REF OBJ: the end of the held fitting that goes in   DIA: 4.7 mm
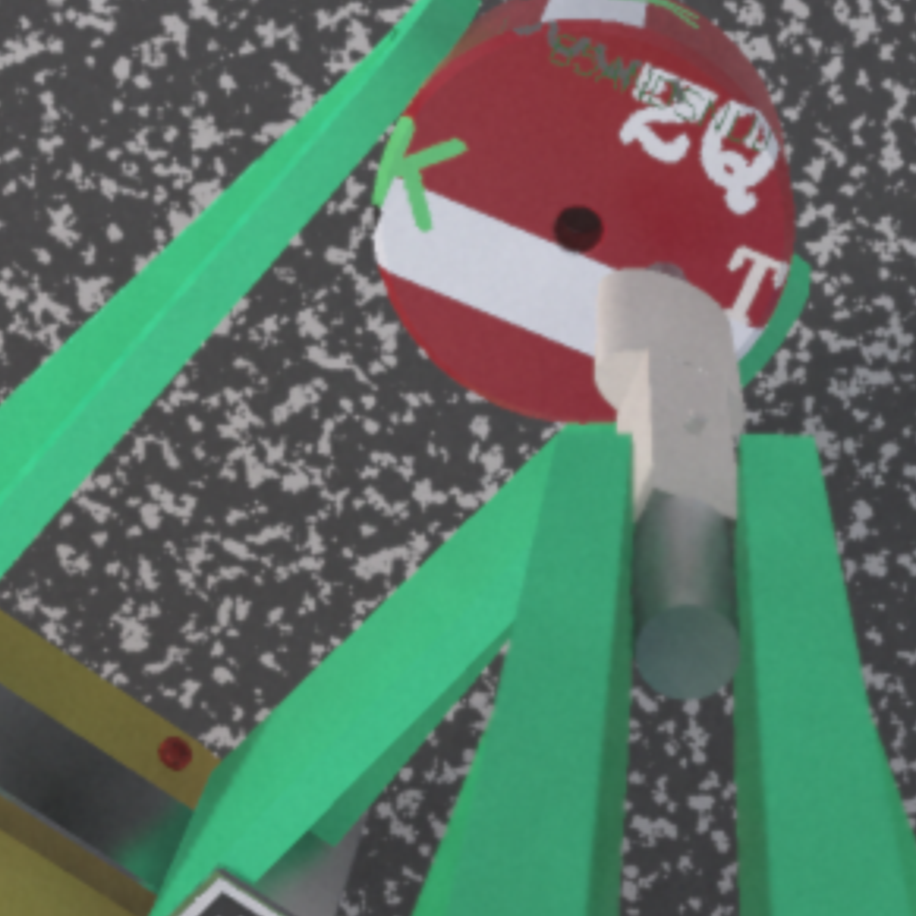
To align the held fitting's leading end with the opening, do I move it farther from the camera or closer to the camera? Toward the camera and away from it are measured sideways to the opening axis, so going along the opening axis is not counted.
closer

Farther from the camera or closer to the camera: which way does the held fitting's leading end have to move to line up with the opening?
closer

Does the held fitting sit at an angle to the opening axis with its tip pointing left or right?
left

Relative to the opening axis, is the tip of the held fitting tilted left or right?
left

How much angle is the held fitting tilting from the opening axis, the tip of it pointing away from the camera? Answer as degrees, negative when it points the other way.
0

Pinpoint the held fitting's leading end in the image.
x=663, y=284

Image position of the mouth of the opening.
x=578, y=230

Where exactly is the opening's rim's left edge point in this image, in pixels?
x=554, y=227

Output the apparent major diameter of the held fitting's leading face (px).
49 px

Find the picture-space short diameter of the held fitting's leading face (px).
46 px

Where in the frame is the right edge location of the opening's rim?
x=603, y=233

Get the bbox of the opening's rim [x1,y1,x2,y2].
[554, 206, 603, 254]

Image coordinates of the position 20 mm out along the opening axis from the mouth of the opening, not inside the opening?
x=566, y=292

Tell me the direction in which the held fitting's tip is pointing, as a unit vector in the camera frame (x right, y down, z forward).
[-0.05, -0.27, 0.96]

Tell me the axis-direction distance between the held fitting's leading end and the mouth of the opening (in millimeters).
9.0 mm

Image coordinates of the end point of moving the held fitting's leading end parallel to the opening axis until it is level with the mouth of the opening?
x=664, y=257

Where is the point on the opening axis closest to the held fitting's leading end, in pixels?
x=573, y=256
